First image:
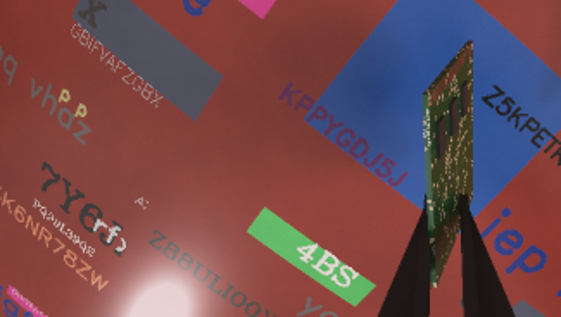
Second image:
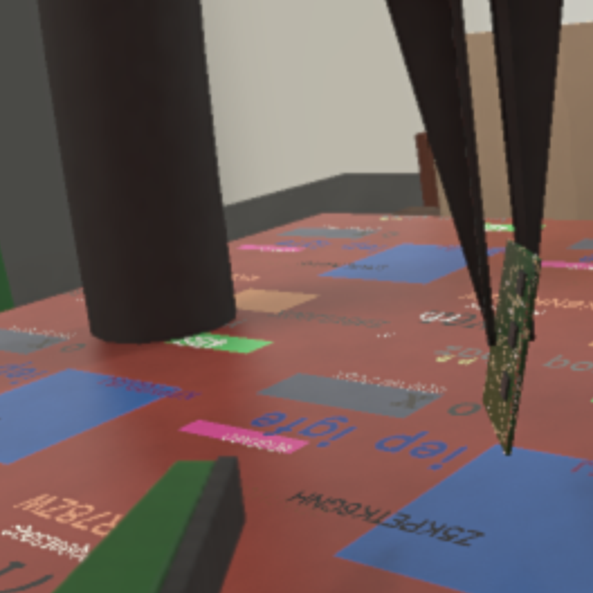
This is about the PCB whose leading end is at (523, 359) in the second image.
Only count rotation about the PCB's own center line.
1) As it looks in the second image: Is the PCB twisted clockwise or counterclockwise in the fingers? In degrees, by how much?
14.6° clockwise
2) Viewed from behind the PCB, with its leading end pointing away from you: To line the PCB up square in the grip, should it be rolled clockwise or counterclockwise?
Clockwise
